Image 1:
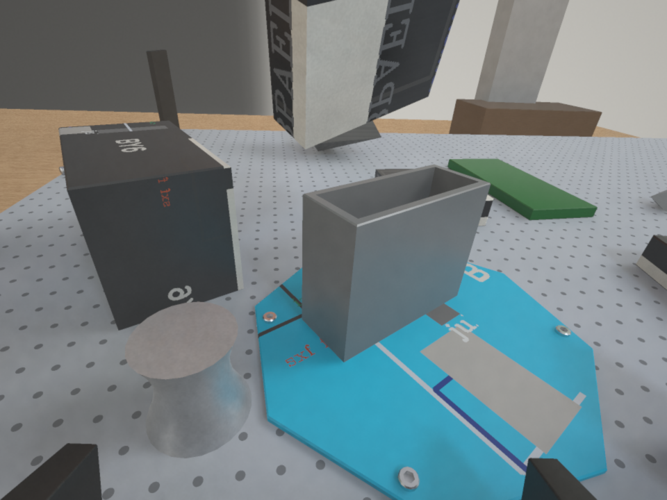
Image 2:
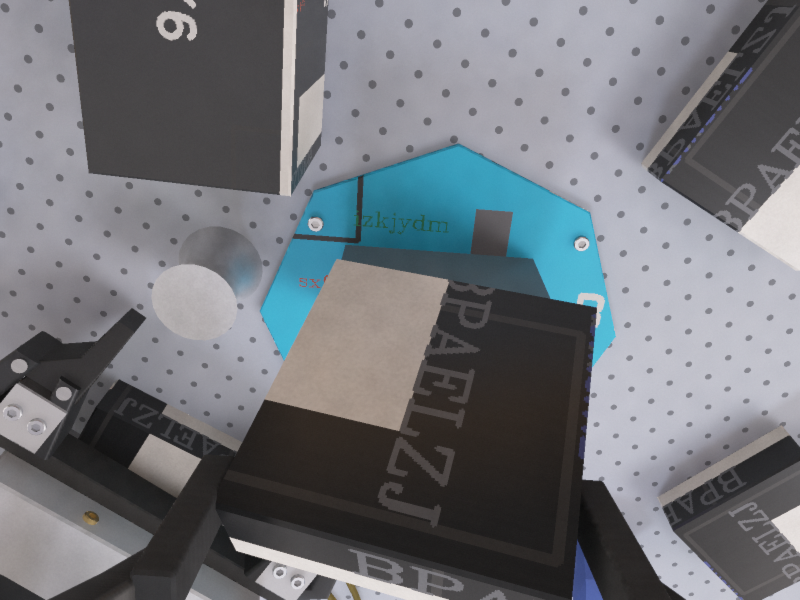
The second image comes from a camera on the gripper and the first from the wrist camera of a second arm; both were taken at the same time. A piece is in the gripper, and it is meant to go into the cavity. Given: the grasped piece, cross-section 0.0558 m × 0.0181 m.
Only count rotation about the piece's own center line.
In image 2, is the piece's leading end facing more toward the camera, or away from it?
Away
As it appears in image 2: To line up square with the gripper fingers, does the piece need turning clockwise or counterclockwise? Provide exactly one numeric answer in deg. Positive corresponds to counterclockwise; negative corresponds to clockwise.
-4
